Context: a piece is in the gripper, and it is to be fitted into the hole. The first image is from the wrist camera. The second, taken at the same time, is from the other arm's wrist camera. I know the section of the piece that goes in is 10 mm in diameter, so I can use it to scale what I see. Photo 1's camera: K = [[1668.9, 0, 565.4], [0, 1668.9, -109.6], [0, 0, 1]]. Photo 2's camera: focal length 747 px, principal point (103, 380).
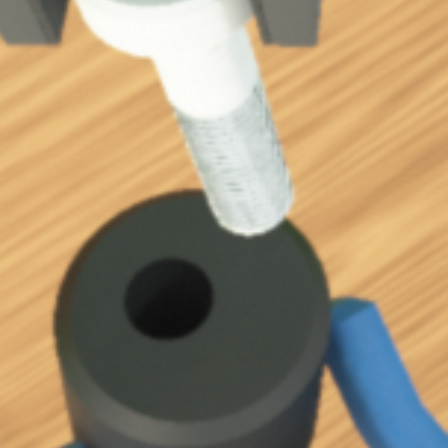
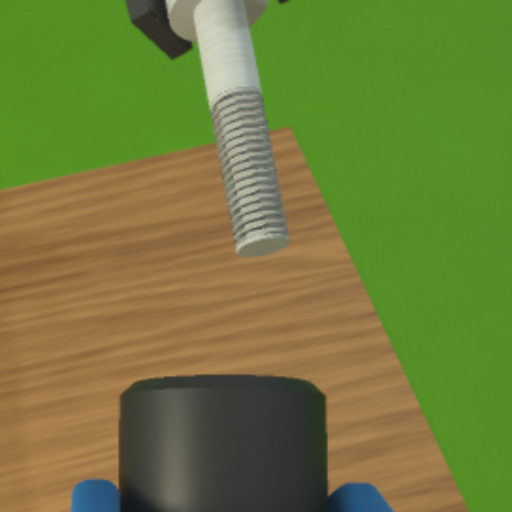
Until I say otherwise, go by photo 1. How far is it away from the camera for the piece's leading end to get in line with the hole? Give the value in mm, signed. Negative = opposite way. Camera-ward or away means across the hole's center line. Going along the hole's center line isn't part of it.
-1.7
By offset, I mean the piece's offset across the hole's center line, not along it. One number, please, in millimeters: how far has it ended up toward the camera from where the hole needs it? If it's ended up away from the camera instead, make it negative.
-1.7 mm
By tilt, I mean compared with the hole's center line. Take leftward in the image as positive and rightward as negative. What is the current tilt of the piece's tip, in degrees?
-10°
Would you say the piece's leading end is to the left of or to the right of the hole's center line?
right
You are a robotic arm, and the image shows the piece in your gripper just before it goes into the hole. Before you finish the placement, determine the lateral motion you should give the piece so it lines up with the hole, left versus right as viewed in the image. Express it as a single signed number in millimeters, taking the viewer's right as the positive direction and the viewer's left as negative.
-10.3 mm
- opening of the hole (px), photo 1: (169, 298)
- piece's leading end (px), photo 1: (253, 197)
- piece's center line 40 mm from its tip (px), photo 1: (191, 18)
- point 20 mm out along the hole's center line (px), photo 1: (165, 231)
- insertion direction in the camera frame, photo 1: [-0.16, 0.60, 0.78]
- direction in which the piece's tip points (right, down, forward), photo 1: [0.00, 0.60, 0.80]
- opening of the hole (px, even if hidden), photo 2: (204, 385)
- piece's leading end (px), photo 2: (263, 247)
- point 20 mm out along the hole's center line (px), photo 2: (204, 276)
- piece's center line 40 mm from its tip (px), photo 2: (225, 48)
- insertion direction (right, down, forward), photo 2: [-0.01, 0.99, -0.11]
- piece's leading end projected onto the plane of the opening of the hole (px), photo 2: (264, 384)
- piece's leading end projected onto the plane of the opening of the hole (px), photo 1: (249, 282)
